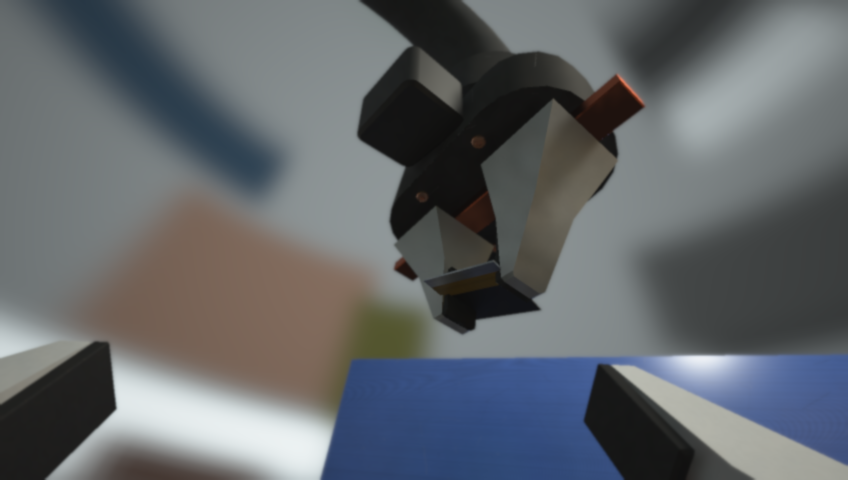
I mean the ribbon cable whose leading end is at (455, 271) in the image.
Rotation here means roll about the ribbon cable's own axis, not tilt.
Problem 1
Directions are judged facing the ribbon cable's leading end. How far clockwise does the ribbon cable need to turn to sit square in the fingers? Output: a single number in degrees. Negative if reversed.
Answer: -10
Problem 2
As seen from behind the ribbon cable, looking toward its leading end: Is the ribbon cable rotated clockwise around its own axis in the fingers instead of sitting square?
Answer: No
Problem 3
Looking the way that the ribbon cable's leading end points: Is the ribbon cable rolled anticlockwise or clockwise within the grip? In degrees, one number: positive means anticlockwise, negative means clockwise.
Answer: 10
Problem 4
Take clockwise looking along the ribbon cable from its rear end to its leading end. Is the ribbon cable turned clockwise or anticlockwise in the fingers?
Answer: Anticlockwise
